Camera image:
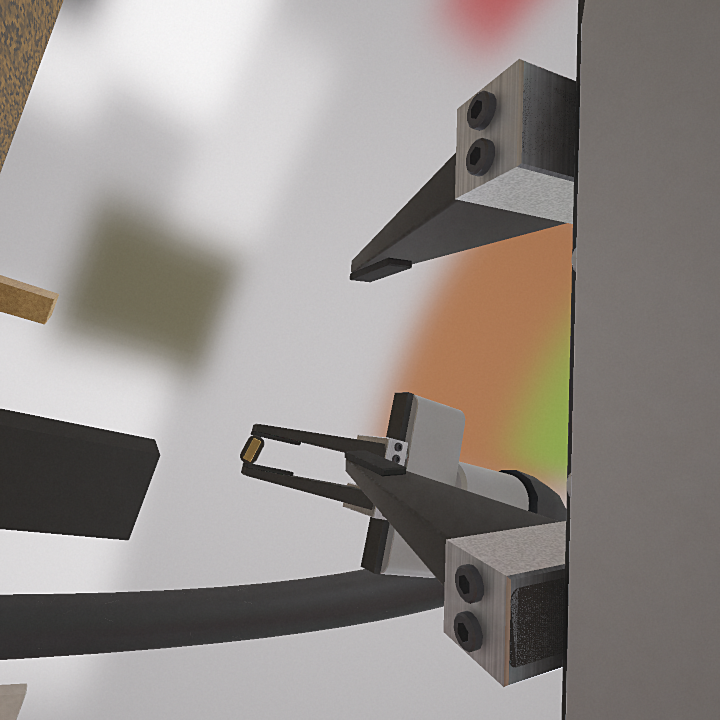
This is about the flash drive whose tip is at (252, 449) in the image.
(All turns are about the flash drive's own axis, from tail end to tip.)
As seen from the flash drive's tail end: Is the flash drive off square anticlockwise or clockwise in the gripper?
anticlockwise
